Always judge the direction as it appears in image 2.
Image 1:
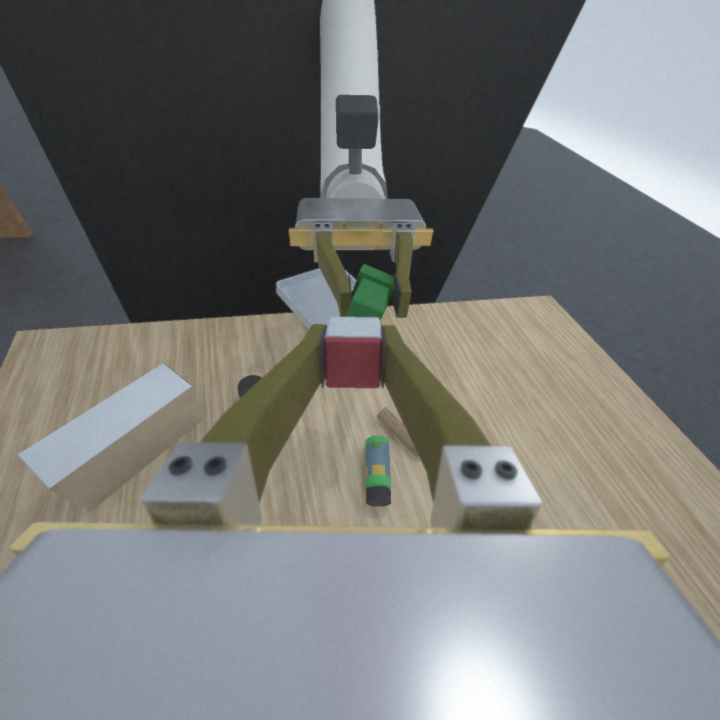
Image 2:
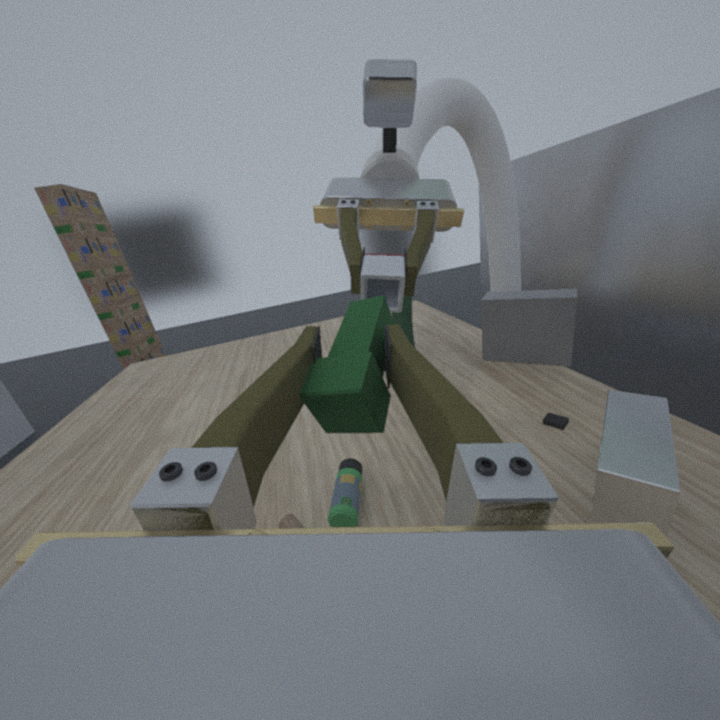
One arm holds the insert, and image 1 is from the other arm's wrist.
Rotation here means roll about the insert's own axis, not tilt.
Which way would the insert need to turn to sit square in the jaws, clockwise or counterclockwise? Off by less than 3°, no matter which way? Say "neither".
Clockwise
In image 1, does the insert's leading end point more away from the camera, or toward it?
Toward
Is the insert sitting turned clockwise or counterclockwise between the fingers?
Counterclockwise
